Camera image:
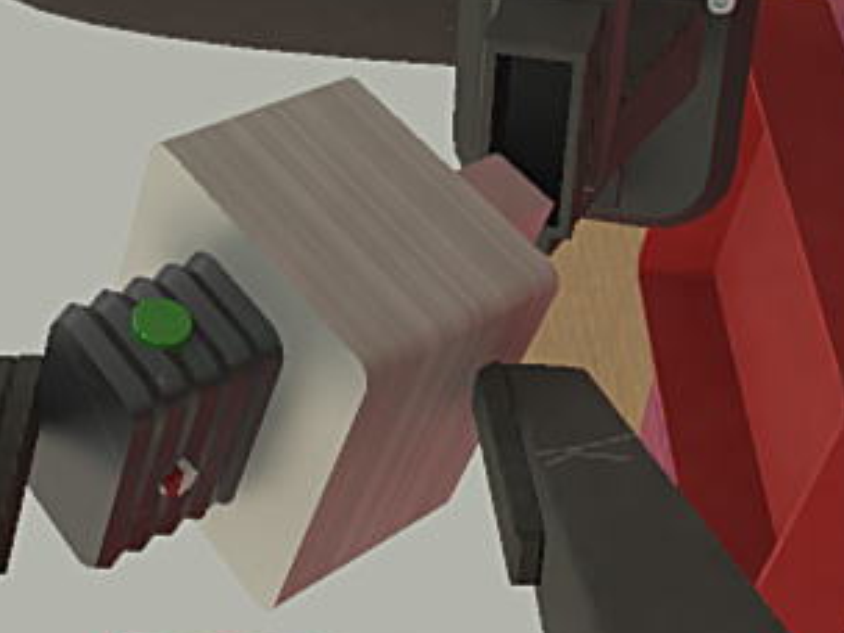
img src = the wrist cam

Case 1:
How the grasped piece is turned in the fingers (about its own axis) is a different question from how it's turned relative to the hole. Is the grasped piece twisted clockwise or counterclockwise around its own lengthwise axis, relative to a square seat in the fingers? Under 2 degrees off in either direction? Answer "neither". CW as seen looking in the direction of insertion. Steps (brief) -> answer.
Across its leading end, its midline runs from (471, 222) to (521, 269)
Square in the fingers, that would run from (469, 231) to (524, 260)
So it's rolled about 20° clockwise
Answer: clockwise
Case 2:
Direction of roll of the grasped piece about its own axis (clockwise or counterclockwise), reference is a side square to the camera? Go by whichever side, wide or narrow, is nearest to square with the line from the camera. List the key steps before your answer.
Across its leading end, its midline runs from (471, 222) to (521, 269)
Square to the camera, that would run from (480, 213) to (512, 278)
So it's rolled about 28° counterclockwise
Answer: counterclockwise
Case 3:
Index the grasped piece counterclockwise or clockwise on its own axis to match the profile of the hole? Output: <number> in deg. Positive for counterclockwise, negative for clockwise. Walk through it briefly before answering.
Across its leading end, its midline runs from (471, 222) to (521, 269)
Matched to the hole, that would run from (469, 231) to (524, 259)
So it's rolled about 20° clockwise
Answer: 20
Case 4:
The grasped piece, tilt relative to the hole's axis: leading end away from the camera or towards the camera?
towards
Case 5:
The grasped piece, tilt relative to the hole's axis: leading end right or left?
right
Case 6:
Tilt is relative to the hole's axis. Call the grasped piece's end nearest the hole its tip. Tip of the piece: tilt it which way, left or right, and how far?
31° to the left
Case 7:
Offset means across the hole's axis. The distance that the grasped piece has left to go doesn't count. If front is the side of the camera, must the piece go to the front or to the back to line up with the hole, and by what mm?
To the front, 1.8 mm.
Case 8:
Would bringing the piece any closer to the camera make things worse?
No
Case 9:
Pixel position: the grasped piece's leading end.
(496, 245)
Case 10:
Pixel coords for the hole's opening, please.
(527, 142)
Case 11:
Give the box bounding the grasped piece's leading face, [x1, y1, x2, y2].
[444, 155, 554, 331]
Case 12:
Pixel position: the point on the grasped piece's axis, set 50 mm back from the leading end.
(83, 442)
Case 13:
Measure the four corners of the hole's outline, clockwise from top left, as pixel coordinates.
(495, 53), (573, 62), (558, 228), (483, 216)
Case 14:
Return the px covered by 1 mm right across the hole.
9.1
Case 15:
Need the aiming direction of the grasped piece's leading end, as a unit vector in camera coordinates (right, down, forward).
[0.78, -0.24, 0.58]
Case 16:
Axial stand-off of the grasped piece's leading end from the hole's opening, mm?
21.3 mm
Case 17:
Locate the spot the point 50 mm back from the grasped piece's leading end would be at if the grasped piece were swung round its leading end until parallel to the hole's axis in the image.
(383, 578)
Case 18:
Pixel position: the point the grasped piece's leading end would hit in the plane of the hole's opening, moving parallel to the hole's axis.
(526, 156)
